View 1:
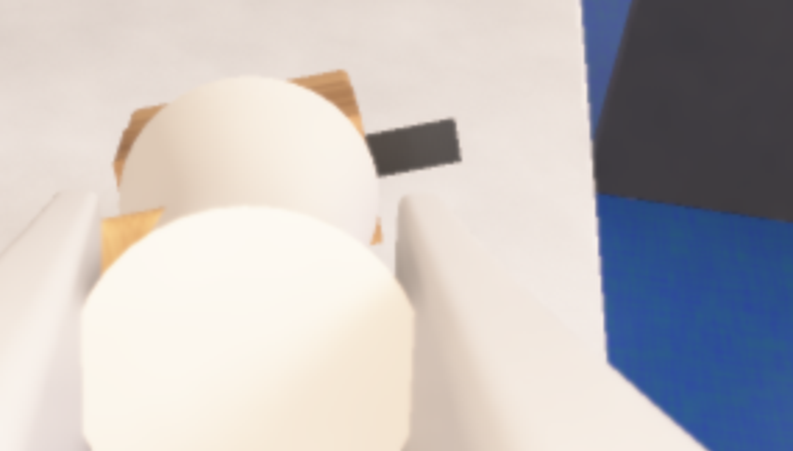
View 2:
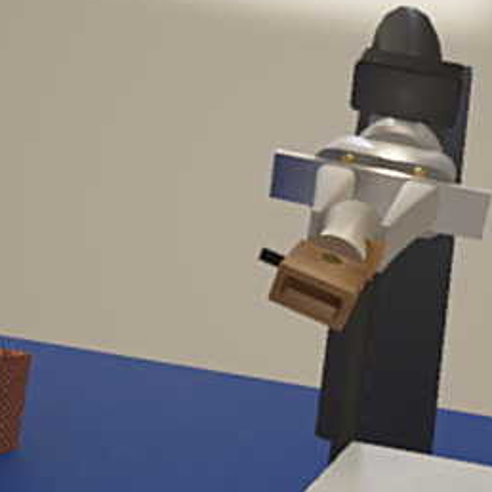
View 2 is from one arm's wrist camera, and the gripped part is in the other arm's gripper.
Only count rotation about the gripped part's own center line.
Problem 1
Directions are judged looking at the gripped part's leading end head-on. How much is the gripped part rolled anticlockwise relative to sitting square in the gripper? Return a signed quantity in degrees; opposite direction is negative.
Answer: -12
